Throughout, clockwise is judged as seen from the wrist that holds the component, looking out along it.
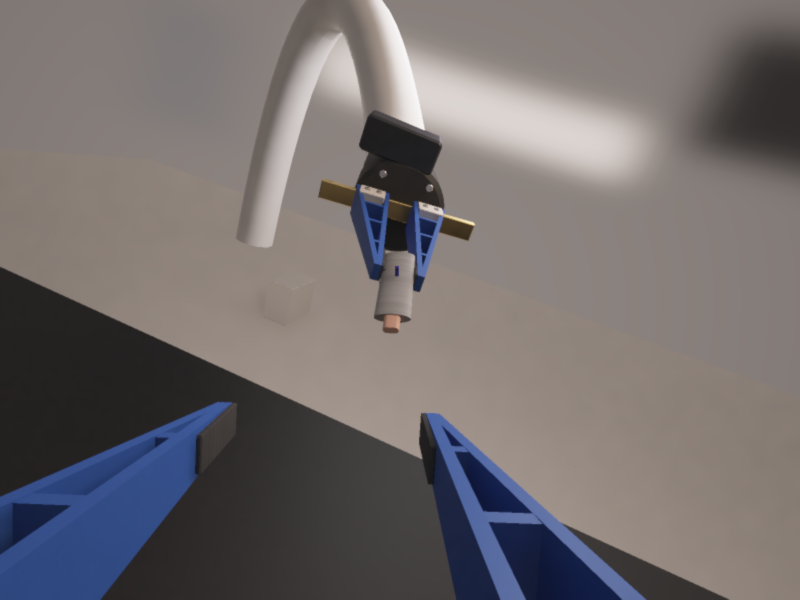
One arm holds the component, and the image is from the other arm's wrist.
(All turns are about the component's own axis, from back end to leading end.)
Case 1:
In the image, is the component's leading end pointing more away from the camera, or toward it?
Toward

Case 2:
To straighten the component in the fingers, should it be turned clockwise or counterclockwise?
Counterclockwise
